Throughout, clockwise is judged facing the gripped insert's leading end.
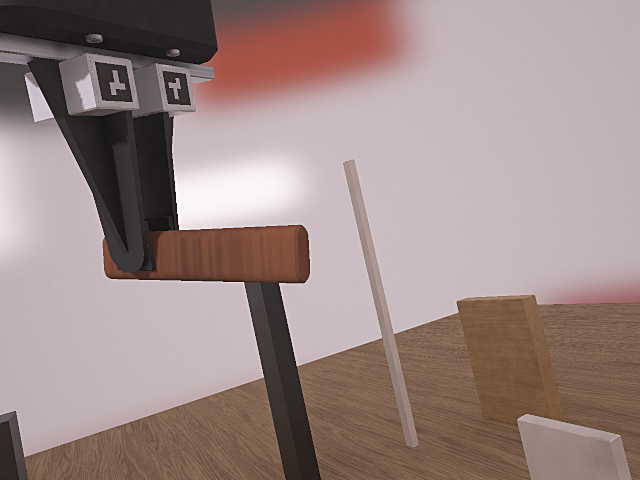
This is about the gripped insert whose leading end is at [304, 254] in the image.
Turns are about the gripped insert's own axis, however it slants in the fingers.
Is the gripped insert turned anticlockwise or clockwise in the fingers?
Clockwise
